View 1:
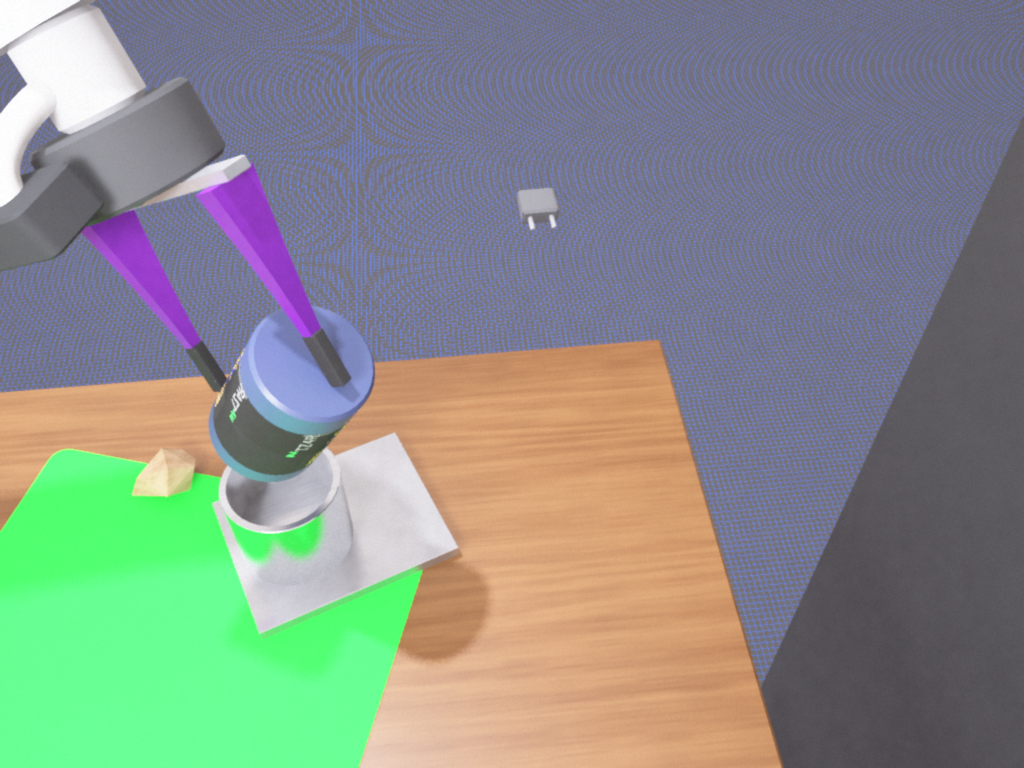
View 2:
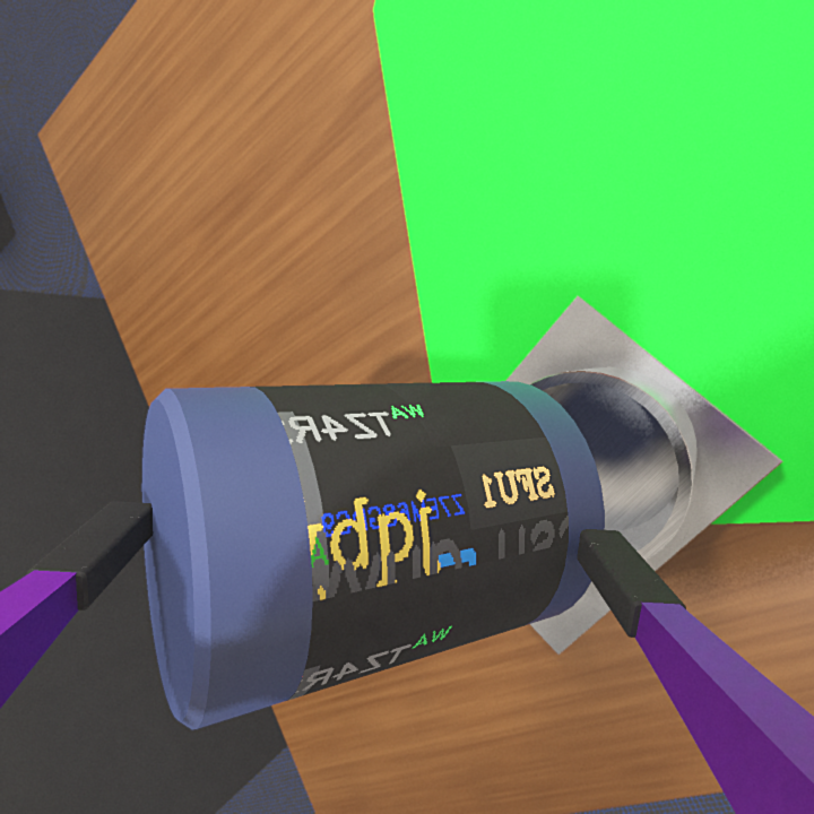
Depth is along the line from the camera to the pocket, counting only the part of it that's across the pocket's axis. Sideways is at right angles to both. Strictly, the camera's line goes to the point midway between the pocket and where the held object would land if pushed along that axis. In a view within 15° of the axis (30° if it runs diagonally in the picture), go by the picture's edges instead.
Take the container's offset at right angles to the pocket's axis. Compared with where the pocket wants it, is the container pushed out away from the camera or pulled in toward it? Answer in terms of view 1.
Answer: Pulled in
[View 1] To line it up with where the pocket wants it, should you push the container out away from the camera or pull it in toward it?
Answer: Push out
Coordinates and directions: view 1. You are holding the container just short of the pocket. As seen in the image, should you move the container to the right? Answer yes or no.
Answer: No
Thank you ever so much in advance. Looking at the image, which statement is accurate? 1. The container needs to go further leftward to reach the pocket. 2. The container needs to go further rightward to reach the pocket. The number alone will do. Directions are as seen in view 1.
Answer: 1
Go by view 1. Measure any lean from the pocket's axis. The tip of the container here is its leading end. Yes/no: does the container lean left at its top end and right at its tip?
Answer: no
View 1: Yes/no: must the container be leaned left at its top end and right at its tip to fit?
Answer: yes
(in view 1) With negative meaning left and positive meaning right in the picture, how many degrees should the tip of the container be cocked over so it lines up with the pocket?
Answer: 20.8°
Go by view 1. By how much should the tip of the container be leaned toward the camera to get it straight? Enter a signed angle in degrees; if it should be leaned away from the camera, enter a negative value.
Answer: 23.7°
